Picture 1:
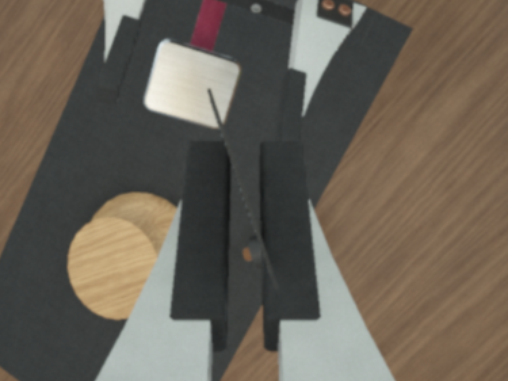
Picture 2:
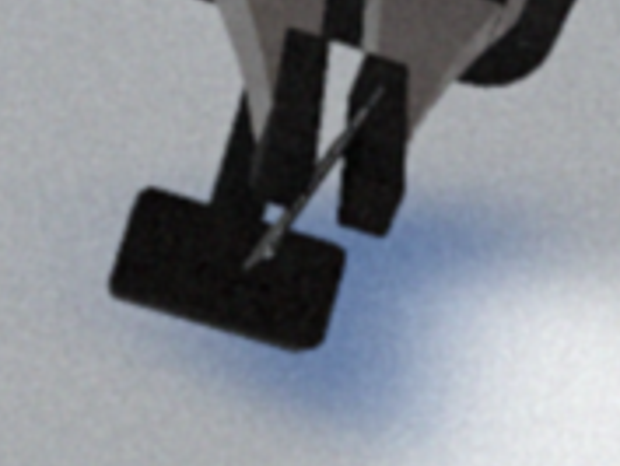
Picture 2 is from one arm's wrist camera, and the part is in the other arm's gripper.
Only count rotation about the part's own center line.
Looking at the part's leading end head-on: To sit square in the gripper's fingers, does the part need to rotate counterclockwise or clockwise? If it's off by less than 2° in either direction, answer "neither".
counterclockwise
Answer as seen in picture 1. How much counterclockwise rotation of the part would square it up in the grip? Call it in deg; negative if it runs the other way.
-19
